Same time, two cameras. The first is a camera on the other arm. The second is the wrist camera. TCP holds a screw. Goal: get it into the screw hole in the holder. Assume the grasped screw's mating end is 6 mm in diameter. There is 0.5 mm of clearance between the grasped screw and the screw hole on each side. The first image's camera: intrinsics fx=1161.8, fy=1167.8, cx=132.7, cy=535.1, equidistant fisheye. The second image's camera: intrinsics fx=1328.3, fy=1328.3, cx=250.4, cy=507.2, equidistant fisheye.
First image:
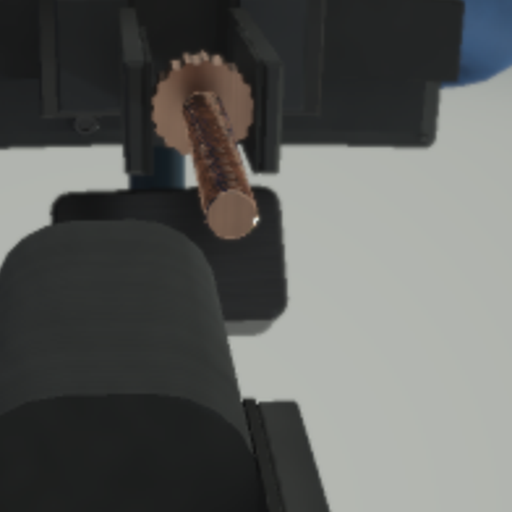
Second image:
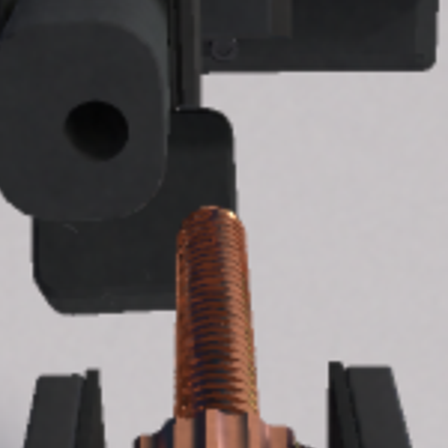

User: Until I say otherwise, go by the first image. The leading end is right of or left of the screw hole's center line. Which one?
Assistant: Right
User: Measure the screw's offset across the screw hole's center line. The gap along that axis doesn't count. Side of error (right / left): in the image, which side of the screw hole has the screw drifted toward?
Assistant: Right
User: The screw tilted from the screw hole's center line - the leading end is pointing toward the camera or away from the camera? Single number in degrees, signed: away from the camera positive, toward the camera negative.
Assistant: 3
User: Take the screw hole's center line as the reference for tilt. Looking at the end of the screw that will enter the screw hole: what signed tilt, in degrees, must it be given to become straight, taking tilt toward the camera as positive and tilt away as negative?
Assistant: 3°
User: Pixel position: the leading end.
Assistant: (231, 216)
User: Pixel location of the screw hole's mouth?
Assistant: (130, 331)
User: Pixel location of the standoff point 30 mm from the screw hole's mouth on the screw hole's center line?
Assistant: (122, 213)
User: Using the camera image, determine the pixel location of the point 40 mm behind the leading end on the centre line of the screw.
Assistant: (201, 103)
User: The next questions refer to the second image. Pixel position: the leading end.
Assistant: (211, 235)
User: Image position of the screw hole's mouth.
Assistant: (95, 131)
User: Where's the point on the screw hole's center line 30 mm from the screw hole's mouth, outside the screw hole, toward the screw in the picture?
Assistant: (72, 246)
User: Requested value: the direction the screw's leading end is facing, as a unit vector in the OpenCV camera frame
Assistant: [-0.04, -0.63, 0.78]
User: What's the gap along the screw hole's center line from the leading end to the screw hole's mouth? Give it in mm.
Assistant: 28.8 mm
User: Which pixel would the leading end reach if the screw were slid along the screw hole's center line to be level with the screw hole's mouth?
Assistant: (208, 127)
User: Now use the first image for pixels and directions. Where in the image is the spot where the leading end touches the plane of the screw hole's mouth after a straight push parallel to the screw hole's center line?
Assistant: (266, 329)
